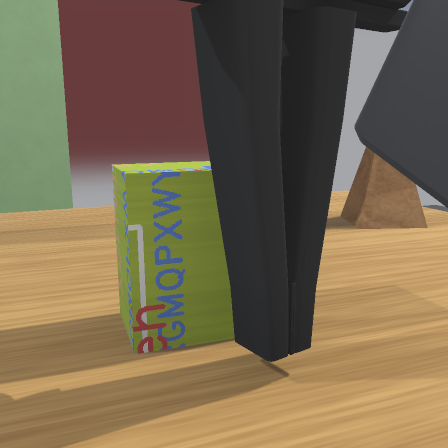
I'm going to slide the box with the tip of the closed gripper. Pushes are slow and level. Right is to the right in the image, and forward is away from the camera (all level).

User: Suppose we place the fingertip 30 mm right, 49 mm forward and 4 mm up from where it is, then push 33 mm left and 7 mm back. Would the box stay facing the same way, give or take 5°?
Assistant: Yes
